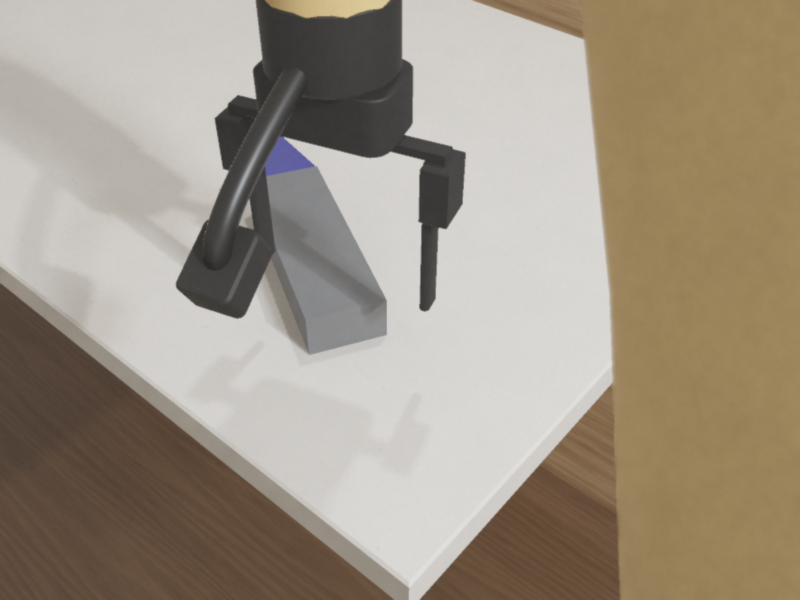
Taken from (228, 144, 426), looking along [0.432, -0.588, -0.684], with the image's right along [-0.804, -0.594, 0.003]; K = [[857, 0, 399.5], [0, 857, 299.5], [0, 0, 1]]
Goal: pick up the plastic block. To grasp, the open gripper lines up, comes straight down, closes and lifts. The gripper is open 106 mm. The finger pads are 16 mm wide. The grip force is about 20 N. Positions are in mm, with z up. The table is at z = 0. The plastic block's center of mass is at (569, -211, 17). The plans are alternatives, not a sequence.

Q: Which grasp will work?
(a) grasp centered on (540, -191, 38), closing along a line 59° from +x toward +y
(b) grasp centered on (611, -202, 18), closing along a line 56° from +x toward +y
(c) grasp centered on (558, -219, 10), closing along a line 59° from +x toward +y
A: (c)
